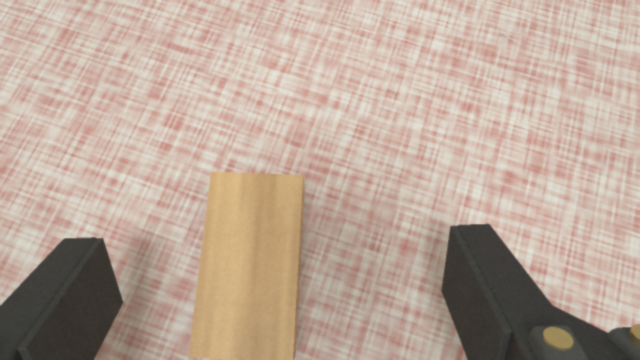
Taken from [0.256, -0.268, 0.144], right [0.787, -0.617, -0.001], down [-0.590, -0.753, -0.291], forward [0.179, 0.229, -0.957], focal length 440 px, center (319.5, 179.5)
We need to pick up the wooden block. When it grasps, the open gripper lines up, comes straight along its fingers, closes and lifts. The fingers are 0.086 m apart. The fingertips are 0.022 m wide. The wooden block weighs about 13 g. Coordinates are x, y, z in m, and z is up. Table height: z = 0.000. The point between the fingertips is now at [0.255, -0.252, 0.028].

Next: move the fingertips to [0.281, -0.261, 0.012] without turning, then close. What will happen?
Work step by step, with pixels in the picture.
Open fingertips: [230, 244] and [515, 234]
Their height above the table: 0.012 m
Way in: a finger hits the wooden block at [195, 304].
Answer: A finger hits the wooden block on the way in.

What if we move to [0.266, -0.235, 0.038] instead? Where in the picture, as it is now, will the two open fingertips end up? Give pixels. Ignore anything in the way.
[99, 183] and [442, 172]

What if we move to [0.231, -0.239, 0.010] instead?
[47, 292] and [339, 282]
